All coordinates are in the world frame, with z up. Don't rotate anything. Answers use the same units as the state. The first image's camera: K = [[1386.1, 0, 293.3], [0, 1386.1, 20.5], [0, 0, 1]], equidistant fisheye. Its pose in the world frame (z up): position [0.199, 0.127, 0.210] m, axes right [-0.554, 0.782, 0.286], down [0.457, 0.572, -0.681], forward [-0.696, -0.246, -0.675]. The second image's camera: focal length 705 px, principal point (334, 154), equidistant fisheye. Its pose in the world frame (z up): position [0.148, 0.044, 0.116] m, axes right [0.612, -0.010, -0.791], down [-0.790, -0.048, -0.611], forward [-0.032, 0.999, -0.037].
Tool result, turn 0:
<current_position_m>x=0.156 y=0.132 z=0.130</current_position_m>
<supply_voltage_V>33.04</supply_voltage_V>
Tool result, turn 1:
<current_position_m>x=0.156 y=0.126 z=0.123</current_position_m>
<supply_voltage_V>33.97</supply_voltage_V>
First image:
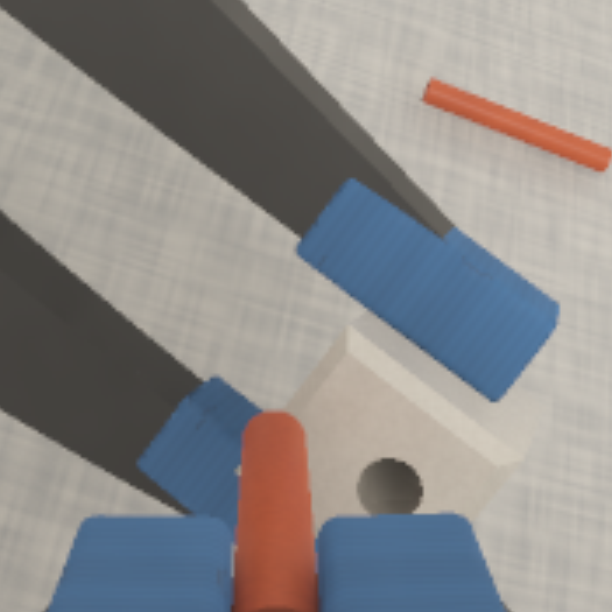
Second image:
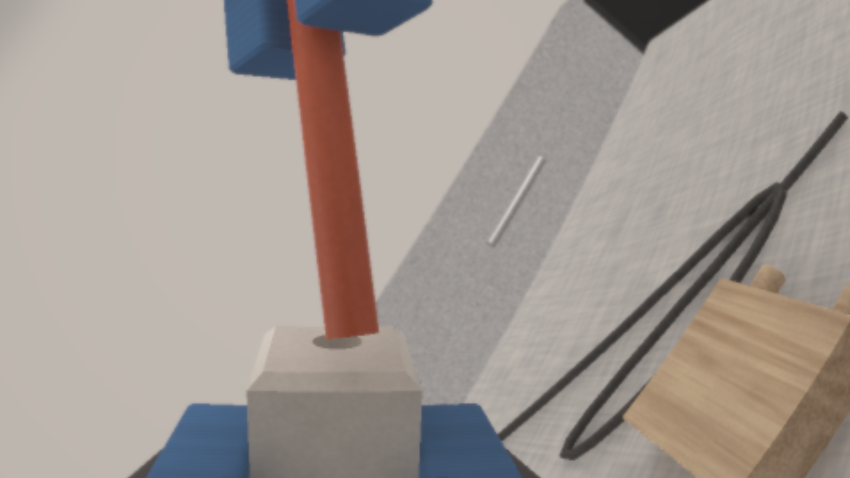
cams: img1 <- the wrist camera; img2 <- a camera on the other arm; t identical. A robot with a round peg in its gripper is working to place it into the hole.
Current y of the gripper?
0.126

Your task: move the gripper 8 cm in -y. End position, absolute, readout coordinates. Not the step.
x=0.156 y=0.046 z=0.123

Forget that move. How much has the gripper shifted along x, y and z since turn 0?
x=0.000 y=-0.006 z=-0.007
